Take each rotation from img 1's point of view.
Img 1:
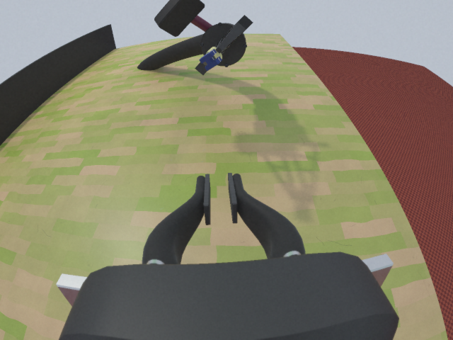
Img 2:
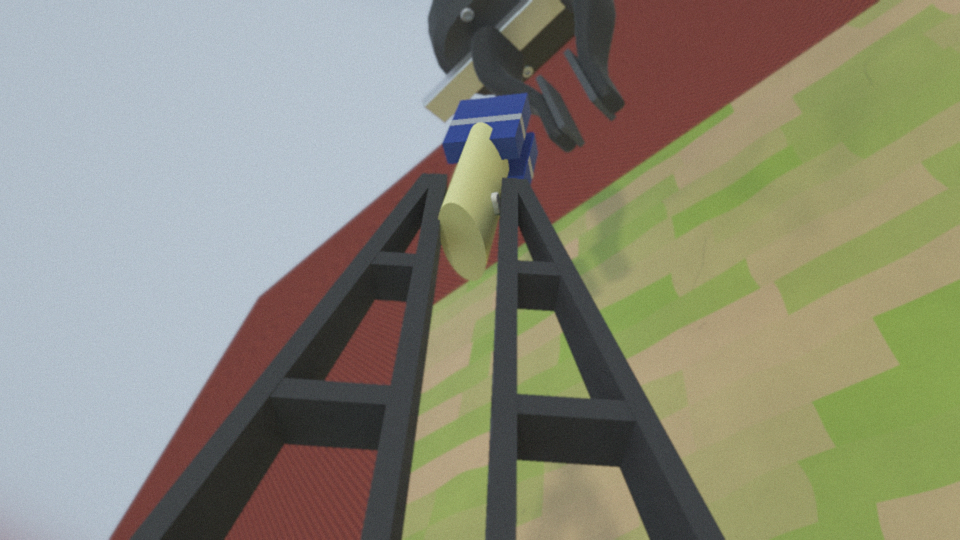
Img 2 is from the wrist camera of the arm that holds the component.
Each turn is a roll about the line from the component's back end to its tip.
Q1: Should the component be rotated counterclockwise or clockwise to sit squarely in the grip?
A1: Counterclockwise

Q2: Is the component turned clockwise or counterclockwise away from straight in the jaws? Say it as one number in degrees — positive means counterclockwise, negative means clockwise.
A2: -15
